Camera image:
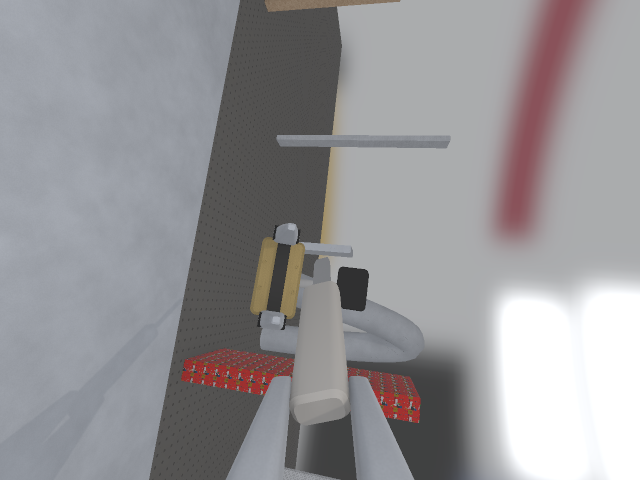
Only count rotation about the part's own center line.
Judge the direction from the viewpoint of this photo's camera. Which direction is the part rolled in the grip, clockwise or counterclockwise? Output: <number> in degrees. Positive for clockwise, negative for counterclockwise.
-16

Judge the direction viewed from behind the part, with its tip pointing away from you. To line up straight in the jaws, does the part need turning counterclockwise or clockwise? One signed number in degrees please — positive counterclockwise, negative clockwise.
-16
